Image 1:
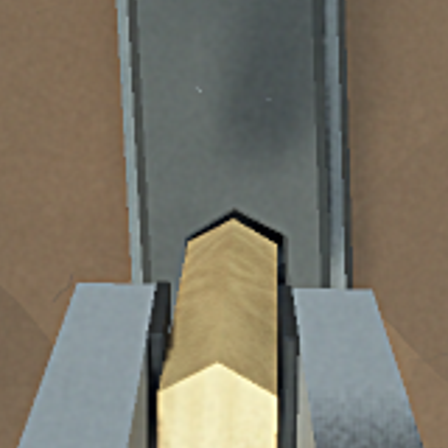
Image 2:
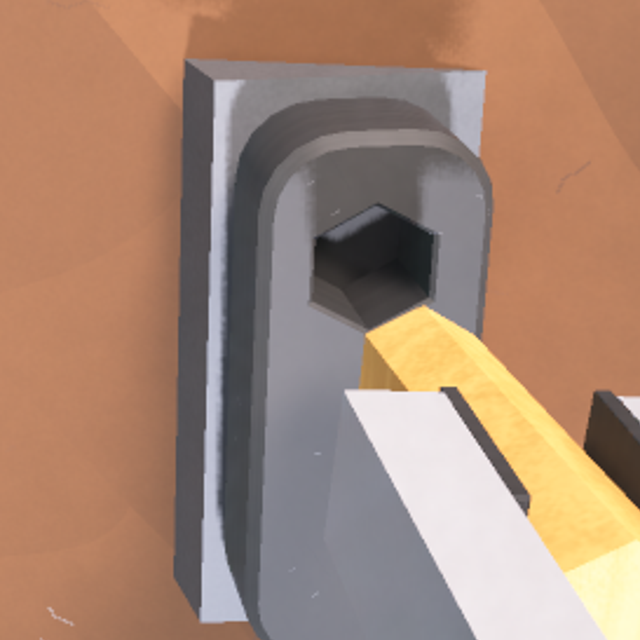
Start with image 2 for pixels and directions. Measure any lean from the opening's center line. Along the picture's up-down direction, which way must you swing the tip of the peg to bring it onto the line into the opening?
Upward
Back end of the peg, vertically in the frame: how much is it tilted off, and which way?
1.8°, up
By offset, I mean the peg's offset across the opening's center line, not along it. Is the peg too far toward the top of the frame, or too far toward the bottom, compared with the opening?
Too far toward the bottom
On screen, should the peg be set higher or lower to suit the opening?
higher
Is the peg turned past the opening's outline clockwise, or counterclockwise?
clockwise
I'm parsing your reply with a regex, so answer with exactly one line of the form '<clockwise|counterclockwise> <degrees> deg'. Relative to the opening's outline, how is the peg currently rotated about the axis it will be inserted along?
clockwise 3.3 deg
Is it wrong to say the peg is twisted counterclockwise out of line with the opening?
Yes
